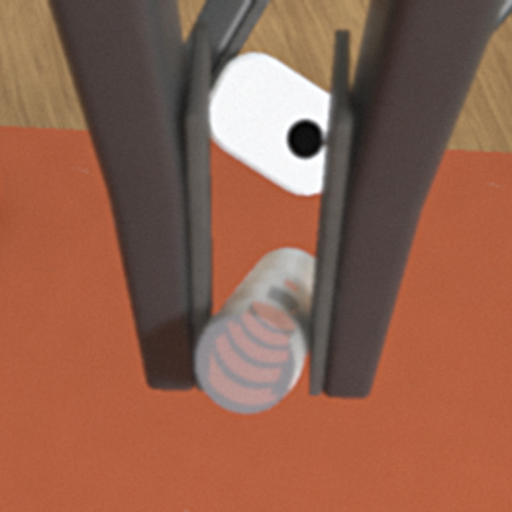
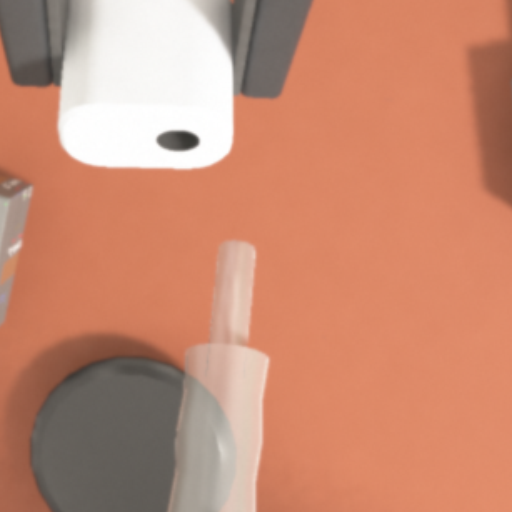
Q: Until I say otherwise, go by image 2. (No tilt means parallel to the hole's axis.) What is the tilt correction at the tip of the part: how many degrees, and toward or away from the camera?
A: 3° away from the camera
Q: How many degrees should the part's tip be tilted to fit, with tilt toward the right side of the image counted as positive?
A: -5°
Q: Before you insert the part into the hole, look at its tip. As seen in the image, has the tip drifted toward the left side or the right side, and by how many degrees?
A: The right side, 5 degrees
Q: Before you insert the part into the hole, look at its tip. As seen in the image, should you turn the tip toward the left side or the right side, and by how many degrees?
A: The left side, 5 degrees
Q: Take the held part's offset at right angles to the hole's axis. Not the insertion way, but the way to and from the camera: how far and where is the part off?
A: 17.2 mm too far from the camera
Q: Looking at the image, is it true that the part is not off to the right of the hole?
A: No
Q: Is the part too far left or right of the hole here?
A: right
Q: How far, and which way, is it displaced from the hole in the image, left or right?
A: 8.2 mm right
